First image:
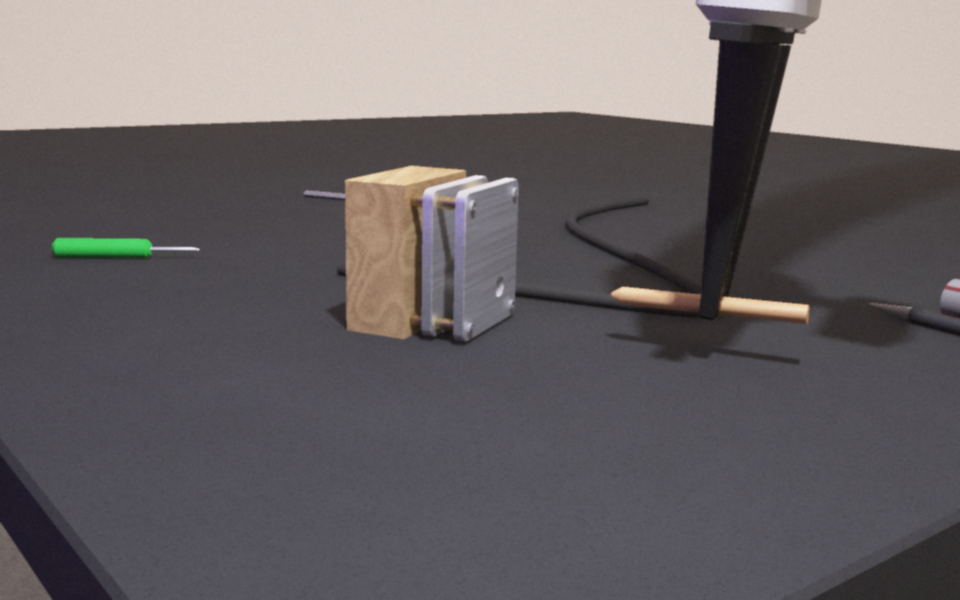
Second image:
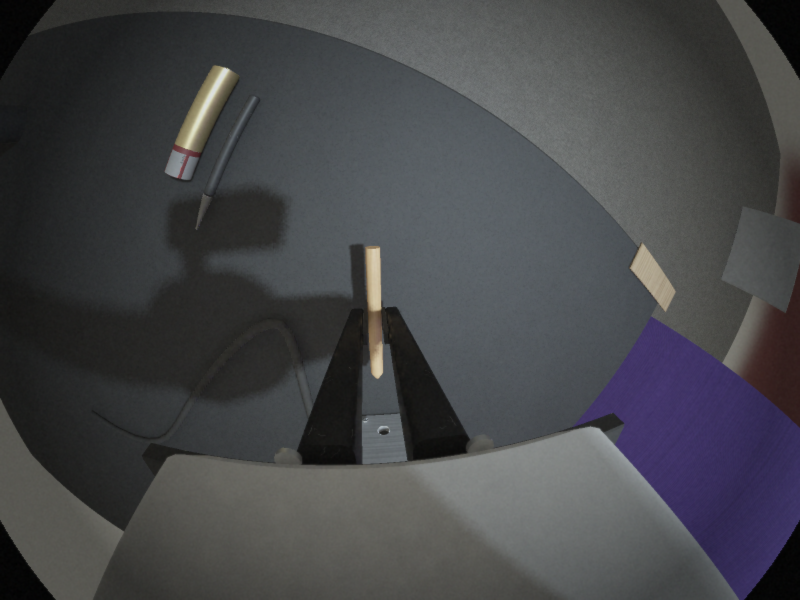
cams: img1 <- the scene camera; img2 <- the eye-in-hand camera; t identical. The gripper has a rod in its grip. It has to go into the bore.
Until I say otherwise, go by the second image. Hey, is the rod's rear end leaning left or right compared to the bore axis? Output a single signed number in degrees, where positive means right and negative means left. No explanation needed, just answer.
+1

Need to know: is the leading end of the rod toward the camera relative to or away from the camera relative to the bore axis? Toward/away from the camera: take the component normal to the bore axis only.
Toward

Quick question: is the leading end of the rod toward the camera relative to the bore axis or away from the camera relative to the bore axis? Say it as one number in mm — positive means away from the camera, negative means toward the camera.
-2

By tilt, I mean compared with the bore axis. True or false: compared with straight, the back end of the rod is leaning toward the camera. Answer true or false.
true

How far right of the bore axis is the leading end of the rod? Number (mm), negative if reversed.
-2

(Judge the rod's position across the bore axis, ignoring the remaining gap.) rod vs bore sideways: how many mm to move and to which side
2 mm, right

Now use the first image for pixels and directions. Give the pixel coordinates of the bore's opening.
(499, 286)

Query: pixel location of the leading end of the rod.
(612, 294)

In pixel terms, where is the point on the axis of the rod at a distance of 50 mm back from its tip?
(735, 307)

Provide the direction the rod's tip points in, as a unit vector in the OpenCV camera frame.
[-0.90, -0.10, 0.41]

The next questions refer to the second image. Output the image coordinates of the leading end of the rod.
(377, 377)

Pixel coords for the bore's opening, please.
(383, 430)

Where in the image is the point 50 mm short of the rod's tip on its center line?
(374, 299)

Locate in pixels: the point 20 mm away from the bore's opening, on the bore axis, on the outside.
(382, 410)

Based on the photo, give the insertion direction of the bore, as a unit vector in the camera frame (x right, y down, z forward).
[0.01, 0.93, 0.37]

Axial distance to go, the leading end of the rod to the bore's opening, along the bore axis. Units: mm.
49 mm

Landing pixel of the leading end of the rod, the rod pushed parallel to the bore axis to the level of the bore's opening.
(381, 432)

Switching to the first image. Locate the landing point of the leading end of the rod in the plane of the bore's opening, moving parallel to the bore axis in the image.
(501, 281)
